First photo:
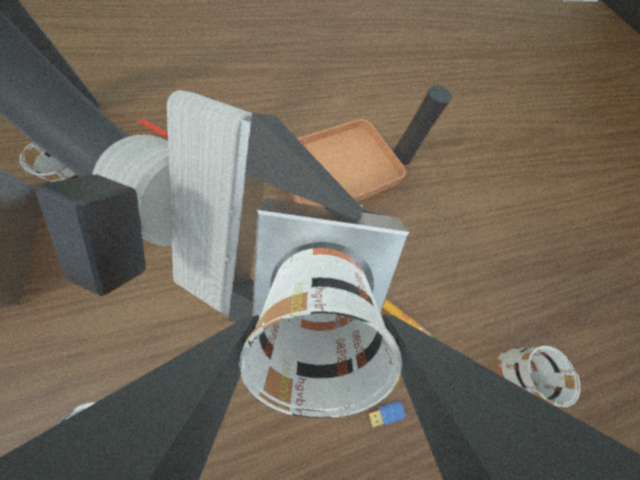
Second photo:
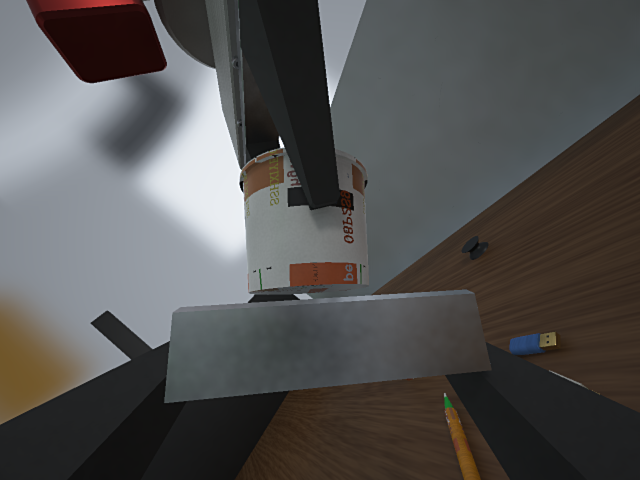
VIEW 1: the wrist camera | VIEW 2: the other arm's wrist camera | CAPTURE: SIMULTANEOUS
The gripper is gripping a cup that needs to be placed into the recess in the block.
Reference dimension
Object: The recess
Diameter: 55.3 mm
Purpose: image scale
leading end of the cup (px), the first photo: (320, 288)
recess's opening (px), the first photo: (322, 288)
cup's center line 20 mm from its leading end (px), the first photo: (320, 316)
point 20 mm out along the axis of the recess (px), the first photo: (322, 315)
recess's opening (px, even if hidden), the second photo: (318, 301)
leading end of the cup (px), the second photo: (309, 290)
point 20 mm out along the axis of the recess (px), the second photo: (315, 252)
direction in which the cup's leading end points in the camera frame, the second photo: [0.06, 0.96, -0.26]
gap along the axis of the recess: 4.5 mm
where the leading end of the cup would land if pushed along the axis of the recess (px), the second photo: (310, 301)
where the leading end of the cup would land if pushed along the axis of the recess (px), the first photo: (320, 282)

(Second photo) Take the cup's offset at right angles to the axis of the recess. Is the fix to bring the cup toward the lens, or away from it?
Away from the lens, 1.6 mm.

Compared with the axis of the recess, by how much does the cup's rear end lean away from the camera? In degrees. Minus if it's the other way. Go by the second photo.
0
